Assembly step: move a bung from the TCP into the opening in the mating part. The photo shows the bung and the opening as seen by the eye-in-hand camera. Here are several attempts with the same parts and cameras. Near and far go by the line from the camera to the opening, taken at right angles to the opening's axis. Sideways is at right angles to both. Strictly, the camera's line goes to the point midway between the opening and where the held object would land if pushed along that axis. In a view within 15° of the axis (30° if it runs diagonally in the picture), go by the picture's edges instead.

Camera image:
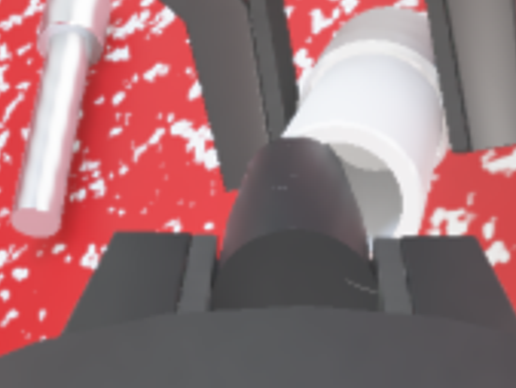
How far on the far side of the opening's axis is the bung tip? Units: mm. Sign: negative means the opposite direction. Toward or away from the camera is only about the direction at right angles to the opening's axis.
-0.7

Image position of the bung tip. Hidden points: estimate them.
(295, 182)

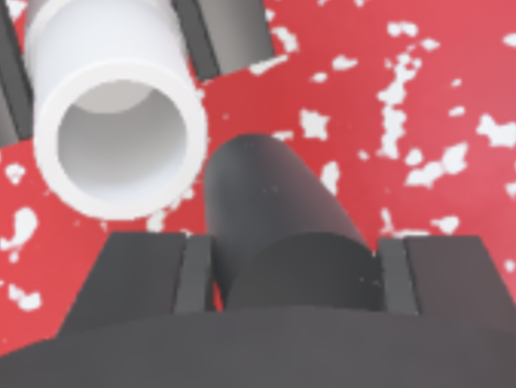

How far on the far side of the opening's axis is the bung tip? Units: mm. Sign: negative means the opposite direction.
8.8

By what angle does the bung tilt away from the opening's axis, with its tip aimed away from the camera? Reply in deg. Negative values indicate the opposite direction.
0

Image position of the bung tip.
(252, 179)
